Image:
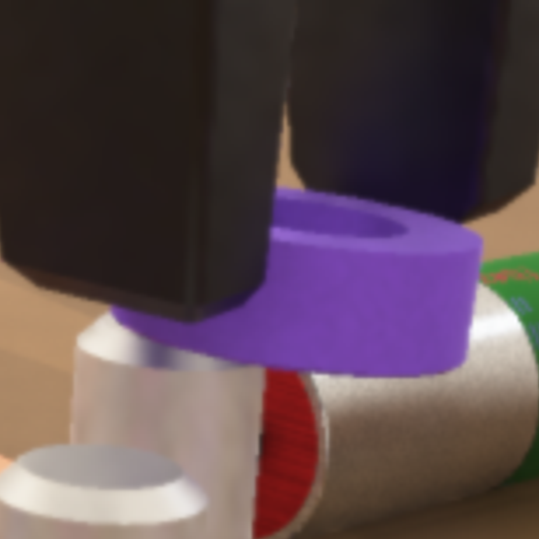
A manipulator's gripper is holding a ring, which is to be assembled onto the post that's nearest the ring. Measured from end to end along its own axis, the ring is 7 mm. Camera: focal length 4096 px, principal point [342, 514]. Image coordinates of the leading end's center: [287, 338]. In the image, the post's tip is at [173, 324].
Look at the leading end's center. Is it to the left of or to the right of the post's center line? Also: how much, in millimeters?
right, 7 mm
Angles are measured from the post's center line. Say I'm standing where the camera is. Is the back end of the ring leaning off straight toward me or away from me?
Away
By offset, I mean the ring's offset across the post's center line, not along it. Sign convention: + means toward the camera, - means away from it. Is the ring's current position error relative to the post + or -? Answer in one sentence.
The error is +.
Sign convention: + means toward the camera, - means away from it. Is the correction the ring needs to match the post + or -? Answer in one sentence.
The correction is -.
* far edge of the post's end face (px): [175, 307]
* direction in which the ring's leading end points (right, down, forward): [-0.14, 0.97, 0.22]
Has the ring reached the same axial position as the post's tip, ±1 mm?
yes
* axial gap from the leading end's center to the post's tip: 1 mm
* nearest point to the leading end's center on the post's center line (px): [174, 307]
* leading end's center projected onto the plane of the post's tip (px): [286, 354]
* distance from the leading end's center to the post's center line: 8 mm
